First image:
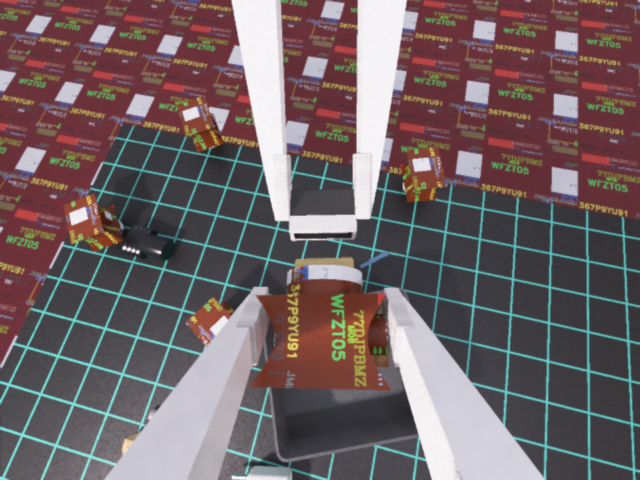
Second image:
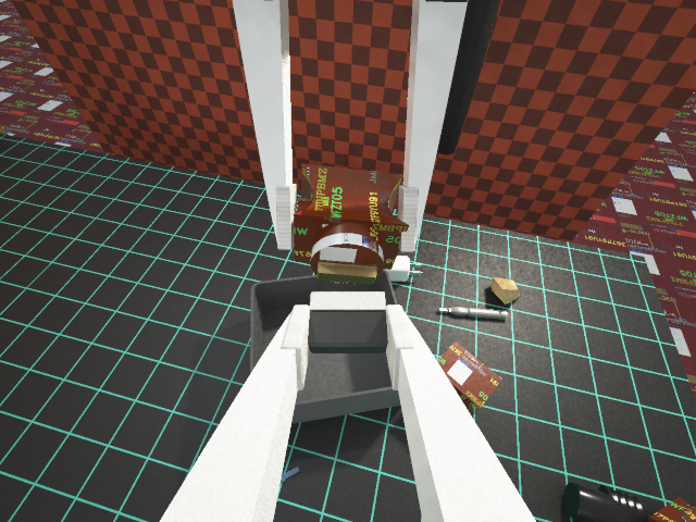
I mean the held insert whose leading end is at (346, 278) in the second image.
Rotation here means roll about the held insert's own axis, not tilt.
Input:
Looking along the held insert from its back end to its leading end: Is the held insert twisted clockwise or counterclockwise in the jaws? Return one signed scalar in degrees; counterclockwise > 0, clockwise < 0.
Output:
7

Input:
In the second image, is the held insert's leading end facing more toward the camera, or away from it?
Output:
toward

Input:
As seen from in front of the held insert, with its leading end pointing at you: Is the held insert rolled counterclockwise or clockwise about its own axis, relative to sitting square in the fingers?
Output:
clockwise
